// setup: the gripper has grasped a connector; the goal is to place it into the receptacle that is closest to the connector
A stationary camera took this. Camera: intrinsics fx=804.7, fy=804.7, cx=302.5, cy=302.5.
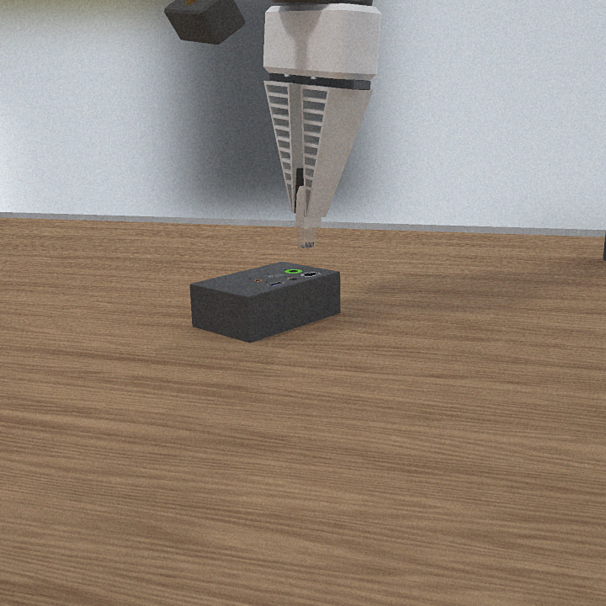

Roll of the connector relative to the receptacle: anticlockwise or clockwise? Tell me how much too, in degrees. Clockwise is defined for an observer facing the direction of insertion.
Hard to tell from this view: somewhere between 24° clockwise and 6° anticlockwise. A closer look or another angle would help.
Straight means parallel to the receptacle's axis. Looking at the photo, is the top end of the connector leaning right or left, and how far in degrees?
Right, 5°
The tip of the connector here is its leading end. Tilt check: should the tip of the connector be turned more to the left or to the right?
right
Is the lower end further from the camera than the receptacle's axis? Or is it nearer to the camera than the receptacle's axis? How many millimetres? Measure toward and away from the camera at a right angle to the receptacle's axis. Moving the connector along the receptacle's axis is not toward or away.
Unclear from this view: somewhere between 2.0 mm nearer and 12.0 mm further. A closer look or another angle would help.
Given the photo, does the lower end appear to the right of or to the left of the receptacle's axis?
left
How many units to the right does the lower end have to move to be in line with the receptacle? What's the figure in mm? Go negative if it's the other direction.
2.5
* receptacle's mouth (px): (310, 274)
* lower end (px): (306, 246)
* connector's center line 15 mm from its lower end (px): (307, 226)
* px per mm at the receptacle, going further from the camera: 0.3
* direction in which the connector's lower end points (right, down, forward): [-0.06, 0.96, 0.29]
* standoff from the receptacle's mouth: 20.0 mm
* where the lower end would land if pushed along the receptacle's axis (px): (307, 273)
